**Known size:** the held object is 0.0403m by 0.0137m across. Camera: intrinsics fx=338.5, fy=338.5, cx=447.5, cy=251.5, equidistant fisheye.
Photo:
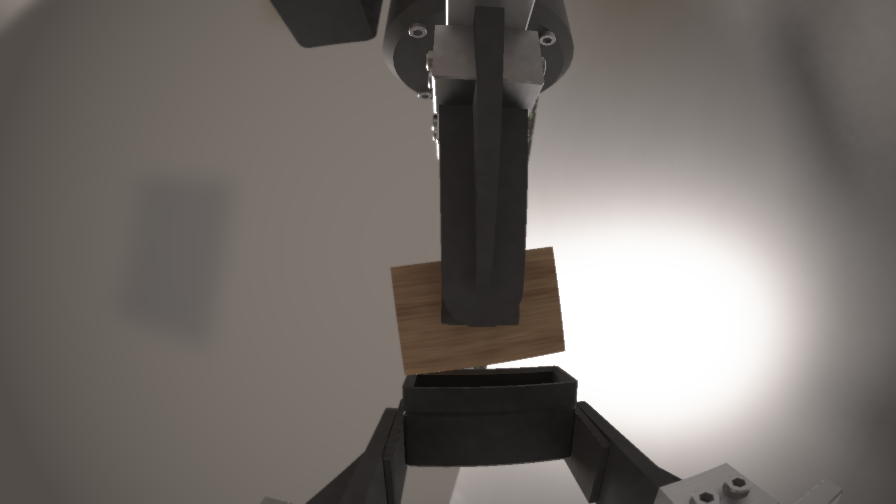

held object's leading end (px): (484, 359)
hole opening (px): (489, 377)
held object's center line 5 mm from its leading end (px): (481, 341)
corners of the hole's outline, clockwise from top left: (417, 370), (552, 367), (568, 380), (412, 385)
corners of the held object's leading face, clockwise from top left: (410, 363), (550, 343), (565, 351), (404, 375)
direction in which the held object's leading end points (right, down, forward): [0.13, 0.99, -0.10]
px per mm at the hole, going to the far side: 1.0
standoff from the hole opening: 6.2 mm
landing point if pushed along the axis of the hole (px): (483, 381)
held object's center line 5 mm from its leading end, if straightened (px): (484, 341)
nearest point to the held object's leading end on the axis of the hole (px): (489, 355)

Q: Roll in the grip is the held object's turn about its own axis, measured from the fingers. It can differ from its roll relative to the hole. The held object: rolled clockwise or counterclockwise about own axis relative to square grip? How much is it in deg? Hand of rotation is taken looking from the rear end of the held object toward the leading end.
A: 0°

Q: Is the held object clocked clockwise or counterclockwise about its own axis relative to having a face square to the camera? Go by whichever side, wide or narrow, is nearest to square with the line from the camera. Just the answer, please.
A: counterclockwise

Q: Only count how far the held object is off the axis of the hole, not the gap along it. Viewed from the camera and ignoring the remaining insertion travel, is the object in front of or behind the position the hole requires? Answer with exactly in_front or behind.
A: in_front

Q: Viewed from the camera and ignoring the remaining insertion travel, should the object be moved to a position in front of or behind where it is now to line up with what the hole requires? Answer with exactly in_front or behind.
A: behind

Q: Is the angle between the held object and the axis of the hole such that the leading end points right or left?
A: right

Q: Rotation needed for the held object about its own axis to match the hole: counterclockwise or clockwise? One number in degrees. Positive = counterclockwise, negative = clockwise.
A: 0
